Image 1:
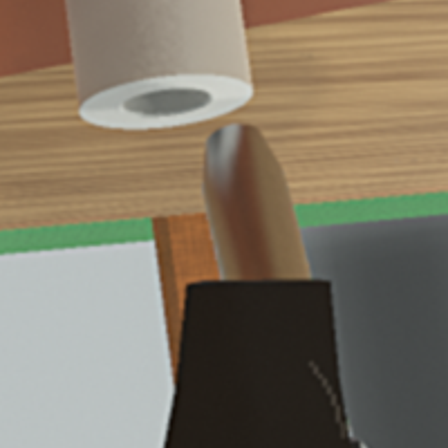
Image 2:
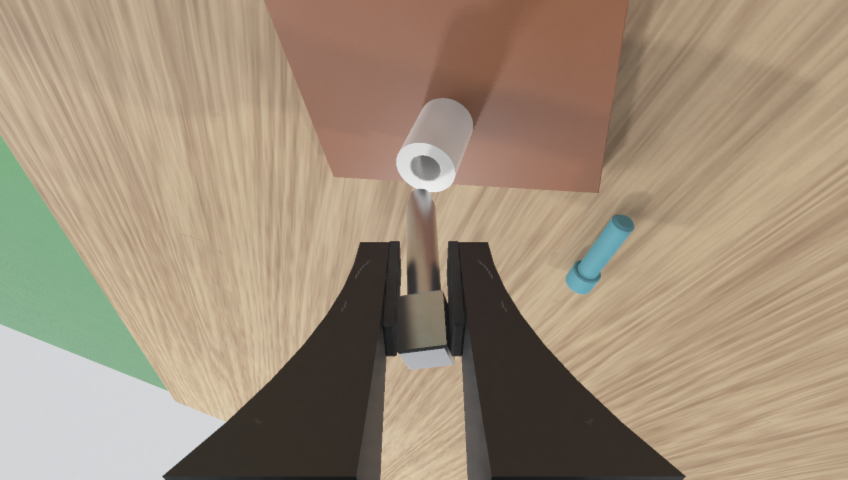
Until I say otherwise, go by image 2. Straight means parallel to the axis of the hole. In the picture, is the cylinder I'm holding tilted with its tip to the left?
Yes
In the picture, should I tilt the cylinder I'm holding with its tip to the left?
No
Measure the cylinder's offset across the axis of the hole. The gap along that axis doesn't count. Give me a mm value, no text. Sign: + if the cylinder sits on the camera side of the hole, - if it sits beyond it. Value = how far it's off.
-5.1
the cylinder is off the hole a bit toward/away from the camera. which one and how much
away, 5.1 mm
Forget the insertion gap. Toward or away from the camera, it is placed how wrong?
Too far away from the camera
